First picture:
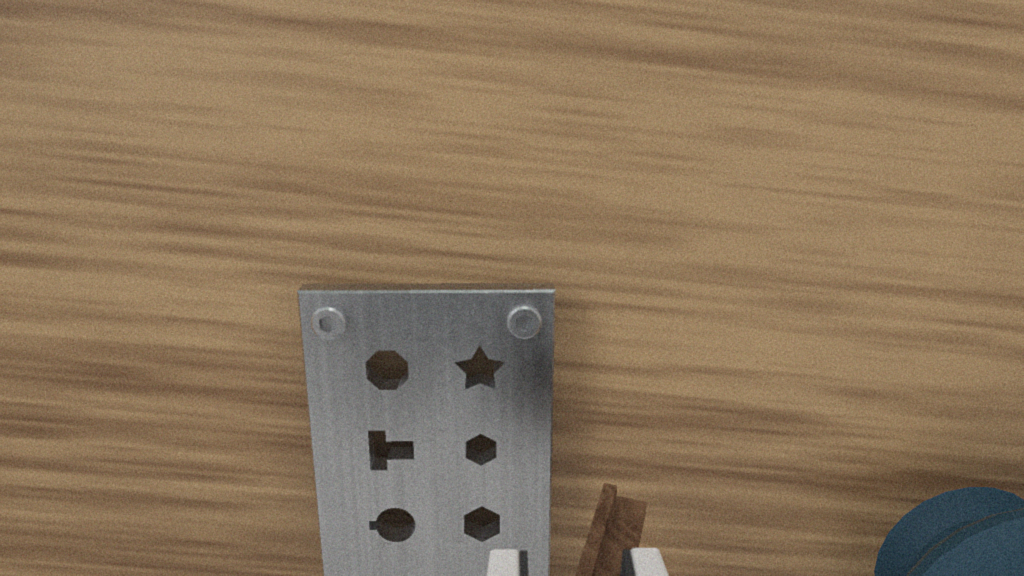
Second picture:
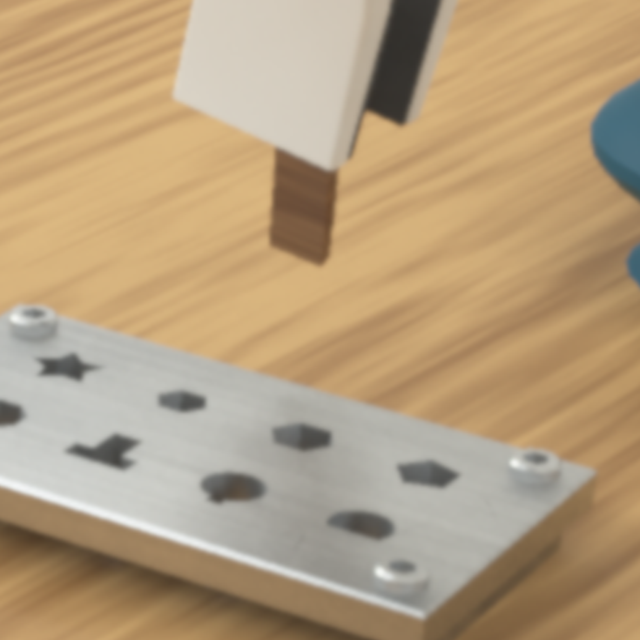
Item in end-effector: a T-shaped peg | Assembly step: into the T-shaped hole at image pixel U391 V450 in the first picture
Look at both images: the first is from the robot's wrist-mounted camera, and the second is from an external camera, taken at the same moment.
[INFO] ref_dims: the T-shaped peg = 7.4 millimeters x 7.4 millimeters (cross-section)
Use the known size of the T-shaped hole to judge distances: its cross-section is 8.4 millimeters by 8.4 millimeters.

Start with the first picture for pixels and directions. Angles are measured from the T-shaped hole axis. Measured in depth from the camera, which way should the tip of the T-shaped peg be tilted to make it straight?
Away from the camera
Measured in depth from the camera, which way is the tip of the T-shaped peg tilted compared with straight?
Toward the camera
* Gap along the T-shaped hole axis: 13.3 mm
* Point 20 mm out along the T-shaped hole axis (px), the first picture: (372, 513)
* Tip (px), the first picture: (625, 502)
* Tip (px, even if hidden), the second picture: (309, 242)
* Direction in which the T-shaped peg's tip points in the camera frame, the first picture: [0.31, -0.41, 0.86]
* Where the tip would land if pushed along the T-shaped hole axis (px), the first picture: (613, 461)
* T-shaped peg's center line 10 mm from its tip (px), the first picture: (614, 543)
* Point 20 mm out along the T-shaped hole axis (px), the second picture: (121, 292)
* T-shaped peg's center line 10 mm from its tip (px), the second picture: (313, 182)
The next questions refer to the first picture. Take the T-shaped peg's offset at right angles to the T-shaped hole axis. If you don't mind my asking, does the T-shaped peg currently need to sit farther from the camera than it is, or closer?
closer
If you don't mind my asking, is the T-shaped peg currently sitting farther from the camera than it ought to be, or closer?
farther
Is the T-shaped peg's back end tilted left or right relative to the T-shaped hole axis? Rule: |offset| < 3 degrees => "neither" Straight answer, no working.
Left
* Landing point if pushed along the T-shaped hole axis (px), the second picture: (300, 340)
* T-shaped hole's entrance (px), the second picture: (111, 449)
